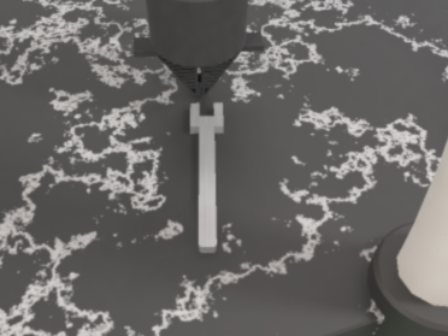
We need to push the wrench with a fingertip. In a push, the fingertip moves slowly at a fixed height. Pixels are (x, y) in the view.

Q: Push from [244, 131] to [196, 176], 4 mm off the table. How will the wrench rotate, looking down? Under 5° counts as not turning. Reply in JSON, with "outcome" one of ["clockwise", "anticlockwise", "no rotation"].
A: {"outcome": "no rotation"}
